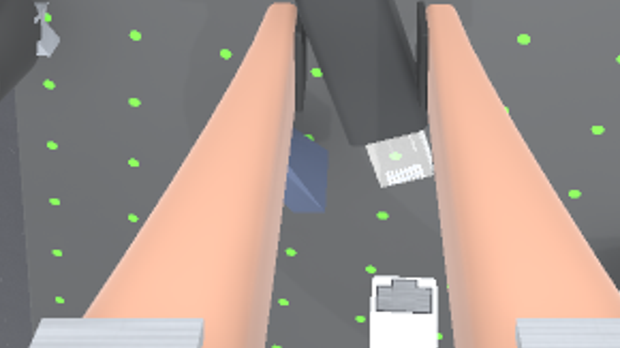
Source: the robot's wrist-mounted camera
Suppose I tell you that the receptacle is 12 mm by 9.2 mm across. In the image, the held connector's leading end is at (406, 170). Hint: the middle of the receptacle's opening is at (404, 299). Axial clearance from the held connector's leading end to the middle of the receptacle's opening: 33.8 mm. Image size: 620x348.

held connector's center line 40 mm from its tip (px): (354, 24)
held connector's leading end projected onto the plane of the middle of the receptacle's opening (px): (404, 299)

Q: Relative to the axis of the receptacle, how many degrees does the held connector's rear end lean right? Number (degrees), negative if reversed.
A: -16.1

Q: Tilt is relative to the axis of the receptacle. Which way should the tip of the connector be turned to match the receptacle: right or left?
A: Left

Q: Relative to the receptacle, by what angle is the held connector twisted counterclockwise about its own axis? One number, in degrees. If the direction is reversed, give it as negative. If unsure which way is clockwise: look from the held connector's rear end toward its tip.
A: 3.4

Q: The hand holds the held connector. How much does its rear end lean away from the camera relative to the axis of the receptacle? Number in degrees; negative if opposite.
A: -9.1

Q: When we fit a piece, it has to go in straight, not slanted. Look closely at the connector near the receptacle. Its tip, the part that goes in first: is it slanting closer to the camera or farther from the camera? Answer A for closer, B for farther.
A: B
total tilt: 18.4°
